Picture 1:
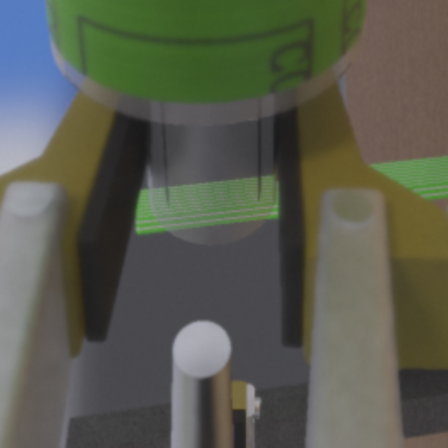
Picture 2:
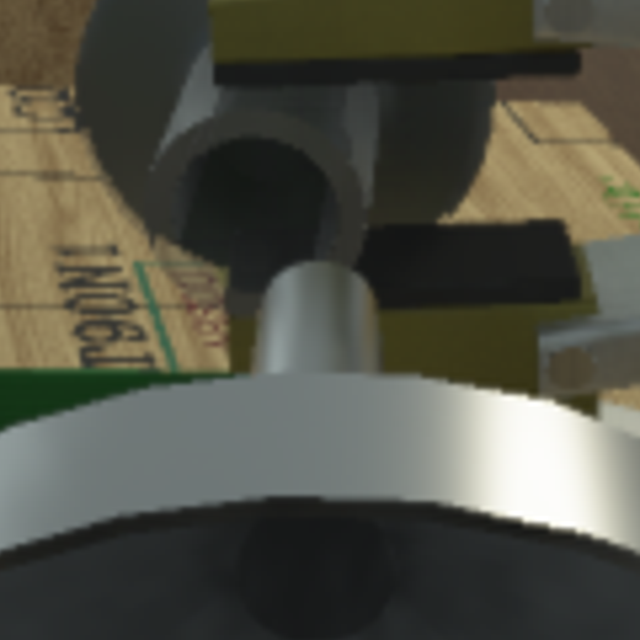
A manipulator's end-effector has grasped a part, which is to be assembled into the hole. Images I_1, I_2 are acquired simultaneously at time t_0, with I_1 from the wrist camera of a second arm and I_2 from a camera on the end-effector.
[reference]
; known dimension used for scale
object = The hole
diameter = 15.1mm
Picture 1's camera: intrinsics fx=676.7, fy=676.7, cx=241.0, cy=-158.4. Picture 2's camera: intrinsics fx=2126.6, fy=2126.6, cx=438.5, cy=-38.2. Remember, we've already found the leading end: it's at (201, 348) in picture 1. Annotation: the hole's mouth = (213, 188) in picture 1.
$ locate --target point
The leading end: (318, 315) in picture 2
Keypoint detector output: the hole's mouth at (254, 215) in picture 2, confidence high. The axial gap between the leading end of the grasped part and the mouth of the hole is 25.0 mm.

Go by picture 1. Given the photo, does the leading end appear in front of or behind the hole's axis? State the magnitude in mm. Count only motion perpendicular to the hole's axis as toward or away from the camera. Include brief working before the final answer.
Picture 1: leading end at (201, 348), hole at (213, 188)
Picture 2: leading end at (318, 315), hole at (254, 215)
Let g be the gap along the axis, d the offset away from picture 1's camera, and s the offset to the right in picture 1
s ≈ -2.7 mm
In picture 1 it looks 22.7 mm out along the axis: 0.7 g - 0.72 d - 0.01 s = 22.7
In picture 2 it looks 6.7 mm across the axis (right is positive): -0.99 d + 0.16 s = 6.7
Solving: g = 25.0 mm, d = -7.2 mm
Final answer: in front, 7.2 mm
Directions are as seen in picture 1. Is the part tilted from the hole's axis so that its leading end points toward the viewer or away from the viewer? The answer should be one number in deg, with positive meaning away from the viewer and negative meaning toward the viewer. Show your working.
Leading end at (201, 348)
20 mm back along its center line: (202, 439)
If it were straight, that would be at (205, 431)
The difference has a component of 8.6 px toward the viewer
At about 6.8 px/mm, that's 8.6 / 6.8 = 1.3 mm
Its tail end leans asin(1.3 / 20) = 4° that way, so its leading end points away from the viewer
Final answer: 4
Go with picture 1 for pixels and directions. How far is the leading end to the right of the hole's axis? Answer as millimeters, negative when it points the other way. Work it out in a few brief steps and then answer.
Leading end at (201, 348), hole at (213, 188)
Gap along the axis ≈ 25.0 mm
Pushed straight in, it lands at (197, 229)
Its miss has a component of 17.5 px to the left
Scale that way ≈ 6.53 px/mm
Offset = 17.5 / 6.53 = 2.7 mm
Final answer: -2.7
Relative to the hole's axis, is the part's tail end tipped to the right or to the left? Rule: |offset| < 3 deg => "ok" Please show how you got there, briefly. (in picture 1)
Leading end at (201, 348)
20 mm back along its center line: (202, 439)
If it were straight, that would be at (205, 431)
The difference has a component of 2.6 px to the left
At about 5.95 px/mm, that's 2.6 / 5.95 = 0.4 mm
Its tail end leans asin(0.4 / 20) = 1° that way, so its leading end points to the right
Final answer: ok
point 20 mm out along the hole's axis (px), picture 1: (216, 281)
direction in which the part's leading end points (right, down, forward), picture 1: [0.01, -0.97, -0.26]
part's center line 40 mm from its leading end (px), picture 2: (315, 591)
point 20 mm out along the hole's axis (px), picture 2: (230, 311)
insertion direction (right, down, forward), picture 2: [0.01, -0.27, 0.96]
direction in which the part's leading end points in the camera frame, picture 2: [-0.05, -0.25, 0.97]
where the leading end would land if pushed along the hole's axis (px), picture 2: (337, 194)
